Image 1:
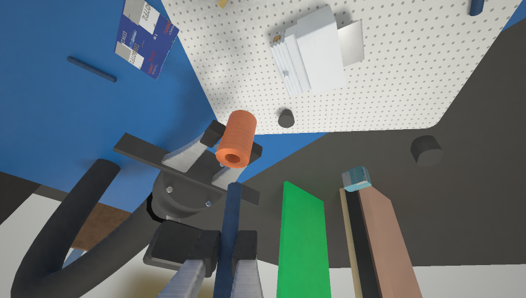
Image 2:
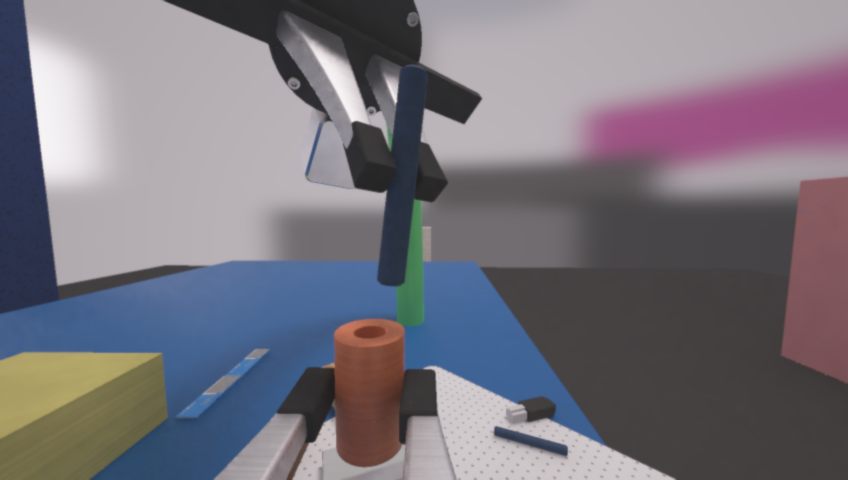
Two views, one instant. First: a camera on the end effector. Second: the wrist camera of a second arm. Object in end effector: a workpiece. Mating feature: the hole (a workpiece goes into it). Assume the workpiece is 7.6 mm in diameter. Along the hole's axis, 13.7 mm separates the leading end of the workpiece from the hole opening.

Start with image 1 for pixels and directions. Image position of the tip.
[235, 184]

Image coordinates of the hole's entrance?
[232, 158]

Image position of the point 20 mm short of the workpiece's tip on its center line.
[230, 222]

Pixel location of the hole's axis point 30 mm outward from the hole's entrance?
[218, 210]

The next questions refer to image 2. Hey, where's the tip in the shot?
[390, 284]

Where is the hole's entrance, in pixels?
[370, 331]

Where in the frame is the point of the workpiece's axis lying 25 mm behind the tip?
[400, 191]

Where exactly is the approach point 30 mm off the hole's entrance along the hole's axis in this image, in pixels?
[369, 223]

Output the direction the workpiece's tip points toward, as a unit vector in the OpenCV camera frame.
[-0.11, 0.99, 0.04]

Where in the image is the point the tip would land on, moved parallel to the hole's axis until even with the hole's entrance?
[390, 333]

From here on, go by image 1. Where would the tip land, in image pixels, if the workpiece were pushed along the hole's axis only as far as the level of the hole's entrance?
[240, 163]

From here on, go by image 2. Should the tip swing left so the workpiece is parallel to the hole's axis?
No

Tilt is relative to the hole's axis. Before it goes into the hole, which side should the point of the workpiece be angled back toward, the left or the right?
It should be angled back toward the right.

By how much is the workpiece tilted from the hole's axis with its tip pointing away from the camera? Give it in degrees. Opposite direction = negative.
-2

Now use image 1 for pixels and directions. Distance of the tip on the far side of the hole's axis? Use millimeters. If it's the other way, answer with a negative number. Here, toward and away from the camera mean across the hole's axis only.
+3

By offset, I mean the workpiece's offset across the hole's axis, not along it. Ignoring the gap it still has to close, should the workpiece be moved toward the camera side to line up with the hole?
Yes

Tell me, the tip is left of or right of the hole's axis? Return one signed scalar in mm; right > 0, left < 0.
+5

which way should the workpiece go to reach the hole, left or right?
left

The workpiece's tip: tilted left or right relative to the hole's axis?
Left
